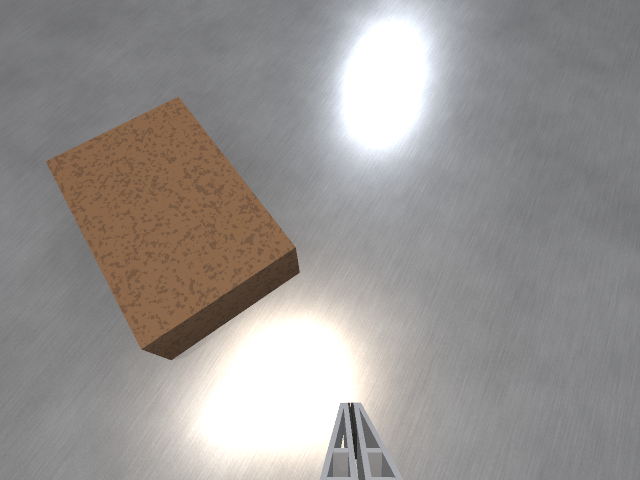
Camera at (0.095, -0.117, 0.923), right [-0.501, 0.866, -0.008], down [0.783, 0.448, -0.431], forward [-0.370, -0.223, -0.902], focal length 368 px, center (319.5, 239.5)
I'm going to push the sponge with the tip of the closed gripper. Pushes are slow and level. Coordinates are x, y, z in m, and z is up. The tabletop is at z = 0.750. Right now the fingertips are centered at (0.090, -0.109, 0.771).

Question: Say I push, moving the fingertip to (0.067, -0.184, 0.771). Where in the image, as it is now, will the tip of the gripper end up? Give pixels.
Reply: (223, 271)

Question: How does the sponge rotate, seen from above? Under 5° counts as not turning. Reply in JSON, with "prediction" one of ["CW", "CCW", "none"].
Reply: {"prediction": "none"}
